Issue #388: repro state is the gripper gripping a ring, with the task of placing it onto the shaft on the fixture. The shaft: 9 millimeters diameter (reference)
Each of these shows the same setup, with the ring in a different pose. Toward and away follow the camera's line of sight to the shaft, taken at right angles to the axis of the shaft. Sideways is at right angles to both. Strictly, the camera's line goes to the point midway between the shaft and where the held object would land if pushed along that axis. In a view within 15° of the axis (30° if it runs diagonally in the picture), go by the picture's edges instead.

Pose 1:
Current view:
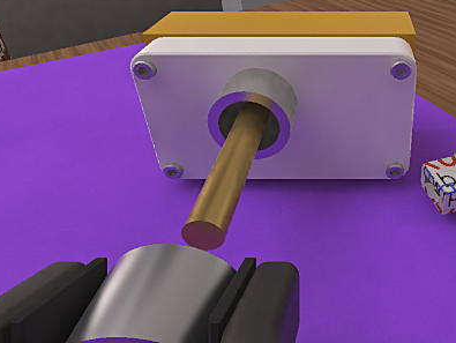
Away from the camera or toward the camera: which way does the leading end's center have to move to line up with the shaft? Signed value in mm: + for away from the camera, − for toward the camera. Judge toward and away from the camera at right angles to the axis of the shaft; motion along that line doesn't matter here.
0.0
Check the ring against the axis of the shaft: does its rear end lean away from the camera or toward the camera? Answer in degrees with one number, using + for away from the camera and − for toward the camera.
0
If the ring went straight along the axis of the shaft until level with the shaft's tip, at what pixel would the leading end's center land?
(203, 235)

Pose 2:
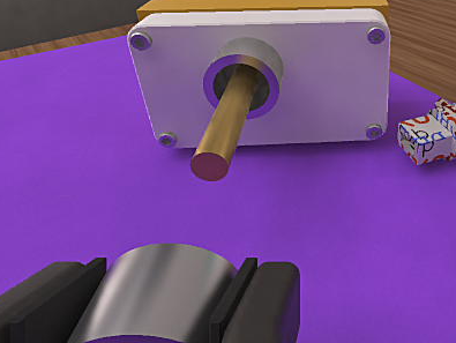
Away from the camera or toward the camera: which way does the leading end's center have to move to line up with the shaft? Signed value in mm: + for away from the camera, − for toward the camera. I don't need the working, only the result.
-4.2
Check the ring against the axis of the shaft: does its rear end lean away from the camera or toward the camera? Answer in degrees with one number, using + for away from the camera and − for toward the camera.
0
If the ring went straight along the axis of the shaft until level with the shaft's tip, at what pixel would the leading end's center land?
(216, 182)

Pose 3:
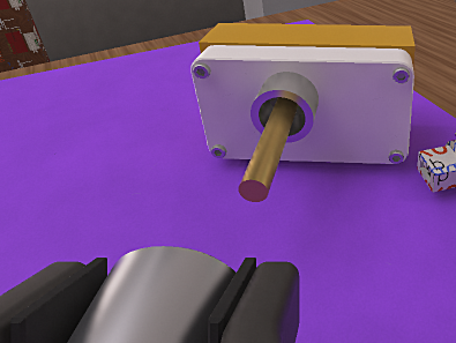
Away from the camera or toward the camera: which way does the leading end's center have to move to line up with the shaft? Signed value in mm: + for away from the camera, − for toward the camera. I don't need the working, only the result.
15.9
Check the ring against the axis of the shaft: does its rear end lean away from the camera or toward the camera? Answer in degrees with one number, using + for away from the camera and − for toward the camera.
1
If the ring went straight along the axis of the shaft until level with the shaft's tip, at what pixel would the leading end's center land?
(248, 145)

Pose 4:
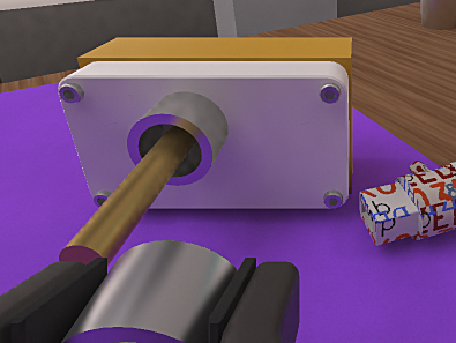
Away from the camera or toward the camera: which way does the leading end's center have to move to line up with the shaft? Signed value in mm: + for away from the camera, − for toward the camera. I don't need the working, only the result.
13.0
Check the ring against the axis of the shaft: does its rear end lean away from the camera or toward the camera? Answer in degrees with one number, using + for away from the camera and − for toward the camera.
1
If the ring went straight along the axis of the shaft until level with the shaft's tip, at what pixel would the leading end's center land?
(194, 260)

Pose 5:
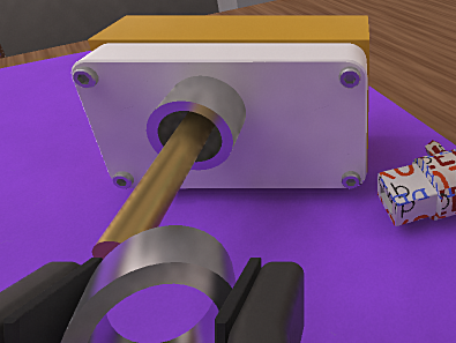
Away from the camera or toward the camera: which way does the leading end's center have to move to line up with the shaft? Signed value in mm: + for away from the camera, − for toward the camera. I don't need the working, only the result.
6.8
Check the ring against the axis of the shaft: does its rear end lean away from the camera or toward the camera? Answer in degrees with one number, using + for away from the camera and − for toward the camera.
-34
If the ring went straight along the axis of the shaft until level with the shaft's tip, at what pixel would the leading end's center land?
(180, 256)

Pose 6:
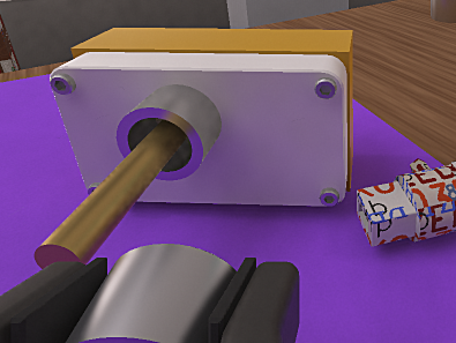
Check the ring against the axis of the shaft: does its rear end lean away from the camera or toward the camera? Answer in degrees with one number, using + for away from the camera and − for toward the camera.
2
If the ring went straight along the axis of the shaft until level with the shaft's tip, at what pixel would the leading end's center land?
(189, 271)

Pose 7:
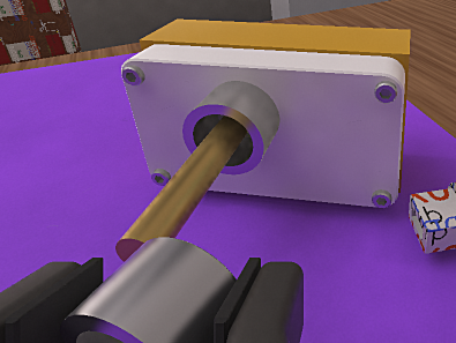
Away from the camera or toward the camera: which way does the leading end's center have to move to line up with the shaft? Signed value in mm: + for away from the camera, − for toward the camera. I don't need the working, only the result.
8.5
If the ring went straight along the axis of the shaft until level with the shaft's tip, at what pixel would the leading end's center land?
(207, 262)

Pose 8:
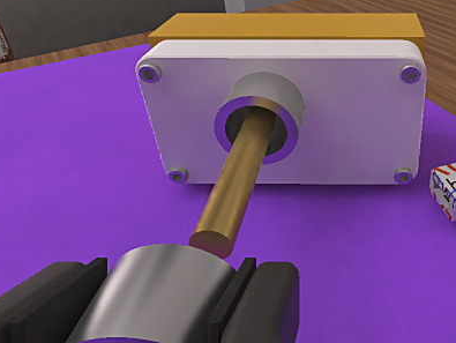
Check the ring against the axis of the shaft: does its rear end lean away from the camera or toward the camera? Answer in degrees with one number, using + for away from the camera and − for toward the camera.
0
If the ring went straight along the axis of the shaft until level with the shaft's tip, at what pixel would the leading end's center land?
(199, 245)
